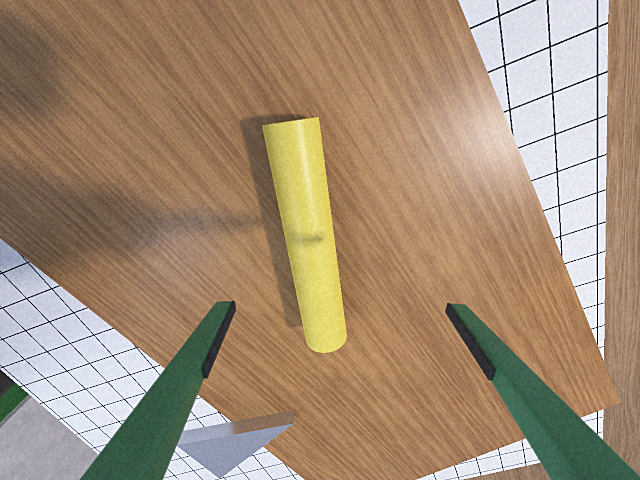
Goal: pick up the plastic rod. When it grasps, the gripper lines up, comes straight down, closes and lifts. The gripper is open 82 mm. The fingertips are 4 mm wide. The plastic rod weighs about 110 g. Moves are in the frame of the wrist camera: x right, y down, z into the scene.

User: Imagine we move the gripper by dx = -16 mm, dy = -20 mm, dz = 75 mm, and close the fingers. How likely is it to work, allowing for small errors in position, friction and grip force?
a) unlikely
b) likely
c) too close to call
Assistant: c

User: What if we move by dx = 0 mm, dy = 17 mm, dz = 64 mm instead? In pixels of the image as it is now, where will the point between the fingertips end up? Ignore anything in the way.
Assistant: (333, 309)

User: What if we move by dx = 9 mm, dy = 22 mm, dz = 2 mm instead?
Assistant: (362, 360)
